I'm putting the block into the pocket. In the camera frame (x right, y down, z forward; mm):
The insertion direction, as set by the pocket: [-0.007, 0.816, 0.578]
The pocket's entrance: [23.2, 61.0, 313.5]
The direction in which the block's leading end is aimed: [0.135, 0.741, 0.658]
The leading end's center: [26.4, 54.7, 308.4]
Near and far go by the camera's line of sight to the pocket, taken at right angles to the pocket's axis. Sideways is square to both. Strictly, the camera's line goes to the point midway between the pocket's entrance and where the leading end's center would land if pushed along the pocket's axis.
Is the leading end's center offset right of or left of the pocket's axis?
right
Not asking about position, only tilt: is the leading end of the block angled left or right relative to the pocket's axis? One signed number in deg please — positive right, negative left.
7
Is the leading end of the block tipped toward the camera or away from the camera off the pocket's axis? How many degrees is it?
away, 7°
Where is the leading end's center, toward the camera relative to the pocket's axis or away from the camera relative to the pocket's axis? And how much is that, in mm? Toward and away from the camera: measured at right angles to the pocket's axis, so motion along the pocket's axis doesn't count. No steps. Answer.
toward, 0.1 mm
